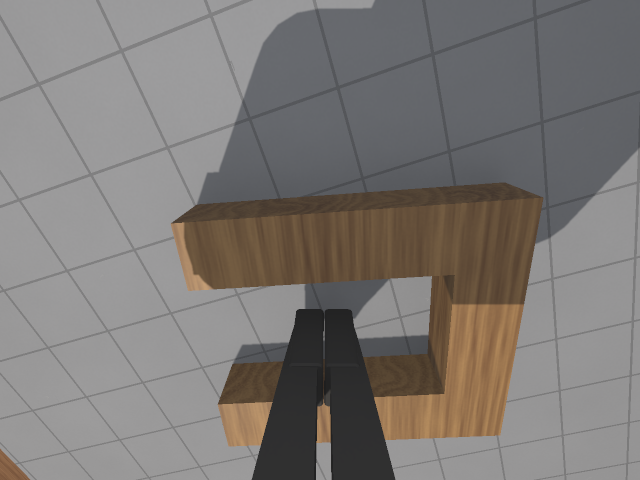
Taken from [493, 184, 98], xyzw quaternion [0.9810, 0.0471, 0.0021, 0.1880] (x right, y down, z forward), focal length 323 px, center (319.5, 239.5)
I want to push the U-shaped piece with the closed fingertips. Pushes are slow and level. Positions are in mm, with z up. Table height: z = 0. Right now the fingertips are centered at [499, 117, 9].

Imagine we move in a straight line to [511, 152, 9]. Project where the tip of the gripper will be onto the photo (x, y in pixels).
[376, 233]

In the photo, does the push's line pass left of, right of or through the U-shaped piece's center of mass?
Left of it

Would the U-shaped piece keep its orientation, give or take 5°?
No

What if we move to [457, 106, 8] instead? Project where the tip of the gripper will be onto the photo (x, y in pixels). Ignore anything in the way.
[199, 343]

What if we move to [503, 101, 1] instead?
[331, 351]

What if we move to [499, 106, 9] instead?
[320, 353]
